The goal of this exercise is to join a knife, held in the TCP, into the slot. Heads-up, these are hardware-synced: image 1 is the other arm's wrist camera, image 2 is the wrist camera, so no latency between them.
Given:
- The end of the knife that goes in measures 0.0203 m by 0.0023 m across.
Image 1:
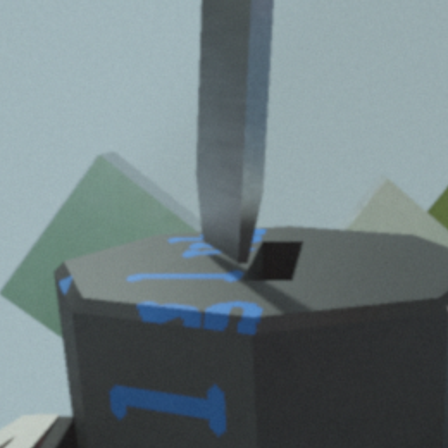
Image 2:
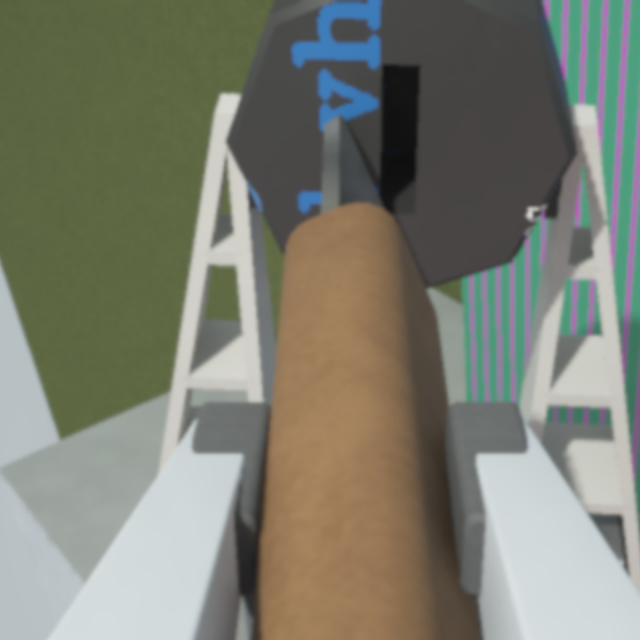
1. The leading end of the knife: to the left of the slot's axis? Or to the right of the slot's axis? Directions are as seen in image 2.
Left
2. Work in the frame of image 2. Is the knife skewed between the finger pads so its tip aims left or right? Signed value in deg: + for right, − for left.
-1
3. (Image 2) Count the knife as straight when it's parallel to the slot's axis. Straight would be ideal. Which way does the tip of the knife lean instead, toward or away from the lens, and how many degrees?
Away from the lens, 4°
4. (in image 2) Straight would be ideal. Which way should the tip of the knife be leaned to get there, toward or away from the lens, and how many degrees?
Toward the lens, 4°
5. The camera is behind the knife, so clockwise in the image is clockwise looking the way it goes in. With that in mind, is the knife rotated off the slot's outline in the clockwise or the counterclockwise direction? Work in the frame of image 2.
It's rotated off in the counterclockwise direction.
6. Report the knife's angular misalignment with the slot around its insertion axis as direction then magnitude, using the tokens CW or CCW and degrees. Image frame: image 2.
CCW 23
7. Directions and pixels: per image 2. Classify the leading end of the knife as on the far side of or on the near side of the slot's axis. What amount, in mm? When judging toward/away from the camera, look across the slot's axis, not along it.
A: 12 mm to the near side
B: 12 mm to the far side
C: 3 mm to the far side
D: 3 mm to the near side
C
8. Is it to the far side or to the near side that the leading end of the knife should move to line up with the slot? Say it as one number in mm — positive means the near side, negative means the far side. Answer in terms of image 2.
+3
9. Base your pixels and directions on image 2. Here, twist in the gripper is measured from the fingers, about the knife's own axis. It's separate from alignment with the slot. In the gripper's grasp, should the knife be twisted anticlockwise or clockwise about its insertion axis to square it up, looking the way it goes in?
Clockwise
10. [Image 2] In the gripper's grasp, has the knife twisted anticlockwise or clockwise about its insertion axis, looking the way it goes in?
Anticlockwise
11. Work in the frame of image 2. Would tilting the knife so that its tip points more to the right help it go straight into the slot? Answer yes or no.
yes
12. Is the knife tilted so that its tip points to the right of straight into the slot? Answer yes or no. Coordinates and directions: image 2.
no
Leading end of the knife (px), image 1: [223, 251]
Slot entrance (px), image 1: [275, 258]
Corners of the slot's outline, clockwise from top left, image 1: [262, 241], [303, 241], [292, 280], [241, 280]
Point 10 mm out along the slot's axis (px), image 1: [273, 174]
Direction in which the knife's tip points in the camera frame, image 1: [-0.09, 0.94, 0.32]
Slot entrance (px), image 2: [399, 142]
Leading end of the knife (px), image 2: [359, 162]
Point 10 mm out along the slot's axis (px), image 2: [395, 172]
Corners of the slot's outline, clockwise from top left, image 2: [381, 64], [420, 65], [415, 214], [379, 213]
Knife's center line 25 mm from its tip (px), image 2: [361, 237]
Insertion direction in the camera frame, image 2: [0.08, -0.67, 0.74]
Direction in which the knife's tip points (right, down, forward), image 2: [-0.01, -0.63, 0.78]
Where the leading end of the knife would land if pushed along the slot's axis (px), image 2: [360, 158]
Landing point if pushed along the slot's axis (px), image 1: [224, 263]
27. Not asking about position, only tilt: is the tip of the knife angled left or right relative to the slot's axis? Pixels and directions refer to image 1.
Left
